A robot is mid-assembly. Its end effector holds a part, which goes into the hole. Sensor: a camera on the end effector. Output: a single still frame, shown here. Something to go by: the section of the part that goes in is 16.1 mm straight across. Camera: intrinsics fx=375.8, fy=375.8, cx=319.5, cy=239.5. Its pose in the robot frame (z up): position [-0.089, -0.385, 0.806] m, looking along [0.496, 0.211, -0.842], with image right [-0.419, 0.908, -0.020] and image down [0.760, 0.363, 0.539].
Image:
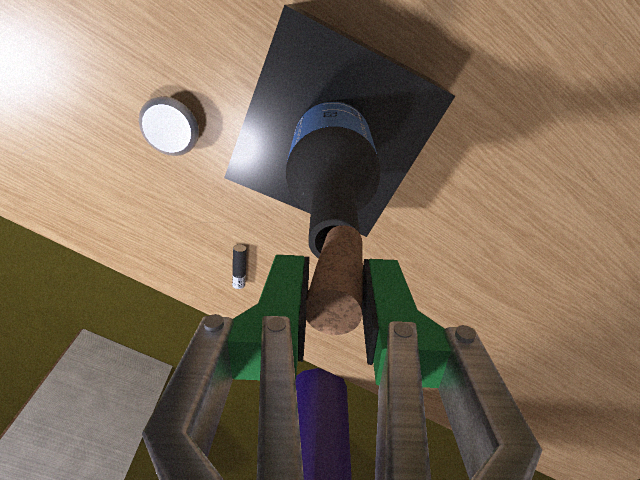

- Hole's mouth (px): [334, 242]
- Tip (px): [344, 241]
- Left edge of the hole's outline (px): [314, 243]
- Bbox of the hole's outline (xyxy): [314, 225, 354, 258]
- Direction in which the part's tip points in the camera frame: [0.13, -0.49, 0.86]
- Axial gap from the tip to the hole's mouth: 13.0 mm
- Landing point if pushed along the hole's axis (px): [342, 224]
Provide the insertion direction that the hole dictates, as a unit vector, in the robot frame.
[0.00, 0.00, -1.00]
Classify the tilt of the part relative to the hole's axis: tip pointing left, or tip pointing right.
Right
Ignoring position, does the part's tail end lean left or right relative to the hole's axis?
Left
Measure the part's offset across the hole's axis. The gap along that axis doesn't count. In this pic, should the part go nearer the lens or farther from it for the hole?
Farther
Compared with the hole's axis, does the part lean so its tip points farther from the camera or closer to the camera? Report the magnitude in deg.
3.1 degrees farther
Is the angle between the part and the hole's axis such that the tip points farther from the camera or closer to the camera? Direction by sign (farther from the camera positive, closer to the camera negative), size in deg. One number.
3.1
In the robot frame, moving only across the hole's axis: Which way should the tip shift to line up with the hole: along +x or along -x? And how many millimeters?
9.5 mm +x
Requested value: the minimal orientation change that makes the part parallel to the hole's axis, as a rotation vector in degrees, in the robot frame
[-7, 0, 0]
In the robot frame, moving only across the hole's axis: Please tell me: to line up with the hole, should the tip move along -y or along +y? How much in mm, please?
0.7 mm +y
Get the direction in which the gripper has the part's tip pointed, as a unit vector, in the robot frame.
[-0.01, 0.12, -0.99]
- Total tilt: 7.1 degrees
